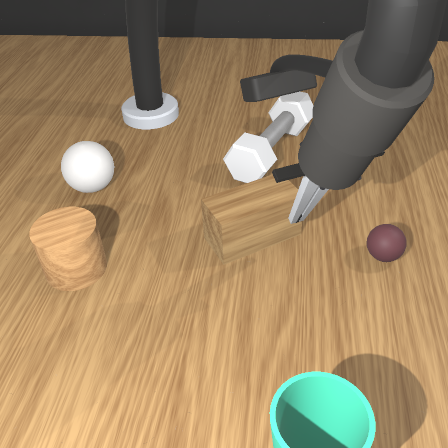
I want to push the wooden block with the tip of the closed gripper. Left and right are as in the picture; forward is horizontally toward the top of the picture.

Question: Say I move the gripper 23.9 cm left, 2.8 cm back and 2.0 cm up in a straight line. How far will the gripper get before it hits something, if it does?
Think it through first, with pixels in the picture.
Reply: Path of the gripper's tip: (295, 219) to (60, 229)
Height above the table: 5.1 cm to 7.1 cm
After 5.7 cm, a finger hits the wooden block at (235, 220).
Answer: About 5.7 cm
